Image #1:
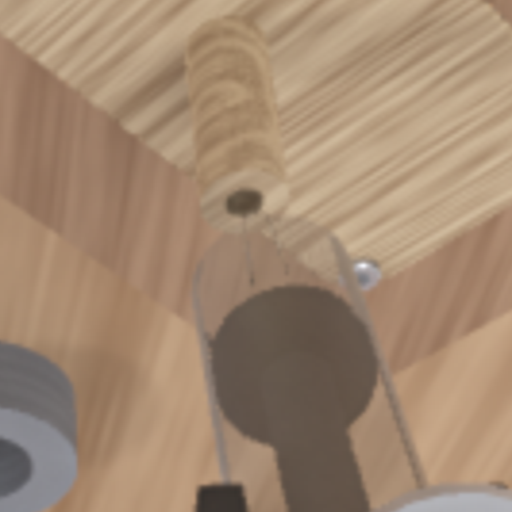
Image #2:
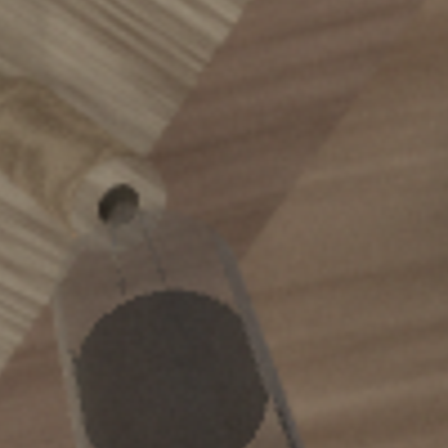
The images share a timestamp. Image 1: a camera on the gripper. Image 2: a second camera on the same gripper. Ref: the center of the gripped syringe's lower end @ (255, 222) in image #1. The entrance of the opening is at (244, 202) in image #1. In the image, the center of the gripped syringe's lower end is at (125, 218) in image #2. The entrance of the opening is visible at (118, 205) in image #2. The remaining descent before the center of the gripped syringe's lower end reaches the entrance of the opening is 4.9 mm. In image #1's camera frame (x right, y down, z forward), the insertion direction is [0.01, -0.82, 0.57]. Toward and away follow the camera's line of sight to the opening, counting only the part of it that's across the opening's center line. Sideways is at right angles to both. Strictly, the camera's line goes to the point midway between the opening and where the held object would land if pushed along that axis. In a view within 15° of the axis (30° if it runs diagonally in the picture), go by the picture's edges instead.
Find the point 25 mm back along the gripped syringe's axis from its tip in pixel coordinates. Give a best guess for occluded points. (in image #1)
(280, 320)
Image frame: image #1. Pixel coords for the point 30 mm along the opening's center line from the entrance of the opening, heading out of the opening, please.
(267, 383)
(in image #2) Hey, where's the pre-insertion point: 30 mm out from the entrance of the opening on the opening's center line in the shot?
(251, 312)
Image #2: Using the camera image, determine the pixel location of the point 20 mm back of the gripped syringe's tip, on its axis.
(149, 307)
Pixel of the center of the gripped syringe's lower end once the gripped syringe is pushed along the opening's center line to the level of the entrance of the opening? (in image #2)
(106, 203)
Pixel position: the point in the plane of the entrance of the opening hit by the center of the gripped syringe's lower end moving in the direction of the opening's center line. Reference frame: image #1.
(252, 194)
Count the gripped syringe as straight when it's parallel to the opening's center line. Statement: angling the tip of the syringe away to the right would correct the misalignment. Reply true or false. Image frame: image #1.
true
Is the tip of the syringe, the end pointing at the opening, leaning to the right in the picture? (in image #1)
No
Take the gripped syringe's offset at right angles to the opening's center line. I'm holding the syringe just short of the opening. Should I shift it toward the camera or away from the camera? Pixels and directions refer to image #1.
I should shift it away from the camera.
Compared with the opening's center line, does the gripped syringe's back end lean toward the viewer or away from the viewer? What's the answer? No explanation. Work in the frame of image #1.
toward
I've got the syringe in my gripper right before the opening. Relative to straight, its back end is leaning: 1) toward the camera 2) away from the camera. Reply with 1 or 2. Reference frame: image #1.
1
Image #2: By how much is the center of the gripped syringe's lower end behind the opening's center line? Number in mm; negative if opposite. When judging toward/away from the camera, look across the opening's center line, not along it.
-2
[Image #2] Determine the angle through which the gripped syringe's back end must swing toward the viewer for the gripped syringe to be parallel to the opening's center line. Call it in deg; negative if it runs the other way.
-12
